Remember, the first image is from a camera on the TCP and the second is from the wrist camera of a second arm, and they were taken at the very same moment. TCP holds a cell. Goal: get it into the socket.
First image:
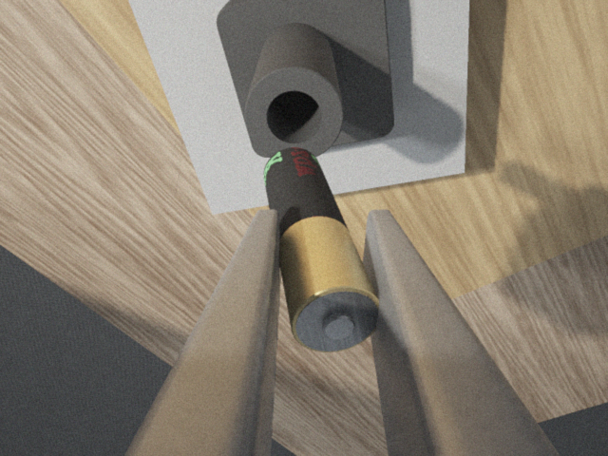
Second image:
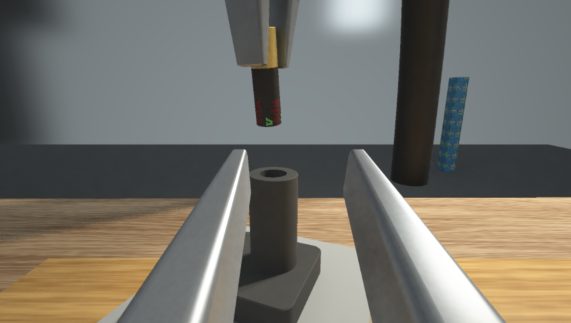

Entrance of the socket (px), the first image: (294,118)
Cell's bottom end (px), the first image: (292,173)
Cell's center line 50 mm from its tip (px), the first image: (337,322)
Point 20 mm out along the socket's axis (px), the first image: (292,148)
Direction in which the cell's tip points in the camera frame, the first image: [-0.16, -0.56, 0.81]
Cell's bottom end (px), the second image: (269,123)
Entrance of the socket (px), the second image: (273,173)
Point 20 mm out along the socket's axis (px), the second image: (272,140)
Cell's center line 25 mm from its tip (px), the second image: (265,78)
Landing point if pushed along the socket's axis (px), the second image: (269,172)
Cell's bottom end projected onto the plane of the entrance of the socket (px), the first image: (294,125)
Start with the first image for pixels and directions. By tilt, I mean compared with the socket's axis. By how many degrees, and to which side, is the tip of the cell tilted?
9° to the left
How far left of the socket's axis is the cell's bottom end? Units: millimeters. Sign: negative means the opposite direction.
-0.2
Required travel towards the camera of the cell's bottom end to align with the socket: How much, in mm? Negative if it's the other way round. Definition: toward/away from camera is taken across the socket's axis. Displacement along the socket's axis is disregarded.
2.5
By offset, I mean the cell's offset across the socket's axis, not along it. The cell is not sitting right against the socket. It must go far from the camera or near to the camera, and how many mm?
Near to the camera, by 2.5 mm.
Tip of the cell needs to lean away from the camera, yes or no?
No
